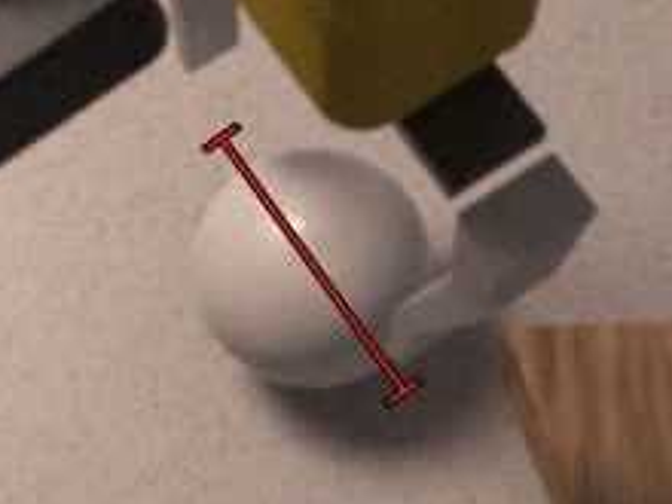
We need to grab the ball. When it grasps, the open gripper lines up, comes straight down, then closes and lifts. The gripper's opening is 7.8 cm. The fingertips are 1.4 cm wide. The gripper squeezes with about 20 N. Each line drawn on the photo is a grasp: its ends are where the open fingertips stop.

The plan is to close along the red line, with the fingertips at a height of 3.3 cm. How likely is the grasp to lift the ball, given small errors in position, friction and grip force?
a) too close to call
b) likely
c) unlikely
b
